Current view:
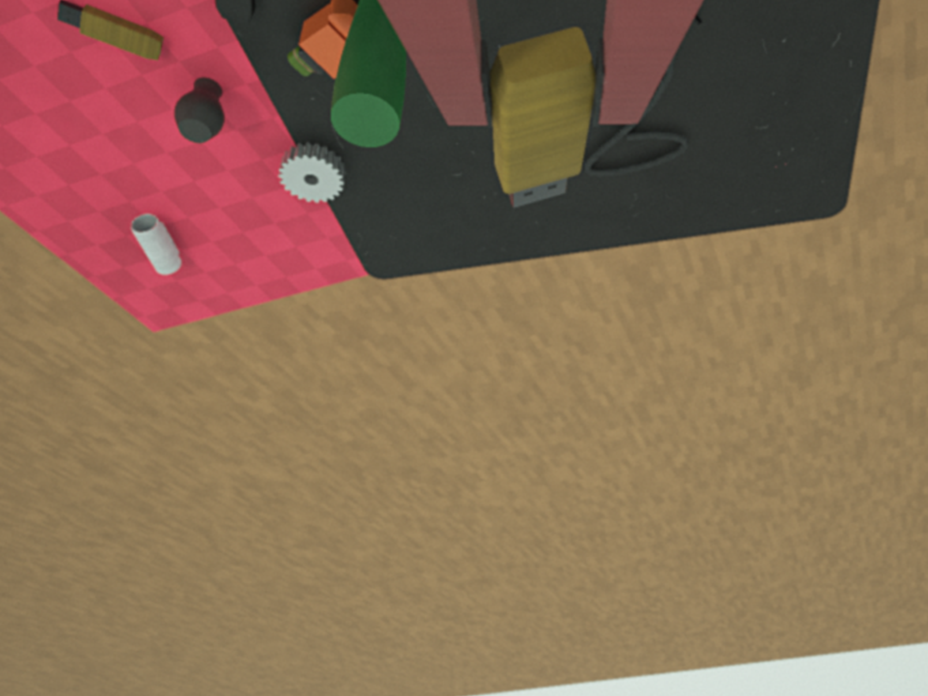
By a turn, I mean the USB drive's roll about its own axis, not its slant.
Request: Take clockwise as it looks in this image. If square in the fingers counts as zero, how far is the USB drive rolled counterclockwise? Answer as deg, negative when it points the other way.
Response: 17.2

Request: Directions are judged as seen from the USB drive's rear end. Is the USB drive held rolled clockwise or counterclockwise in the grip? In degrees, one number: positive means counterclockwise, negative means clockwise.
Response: 17.2

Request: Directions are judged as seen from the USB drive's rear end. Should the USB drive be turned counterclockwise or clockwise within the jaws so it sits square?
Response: clockwise

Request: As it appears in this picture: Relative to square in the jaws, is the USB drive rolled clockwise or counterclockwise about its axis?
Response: counterclockwise
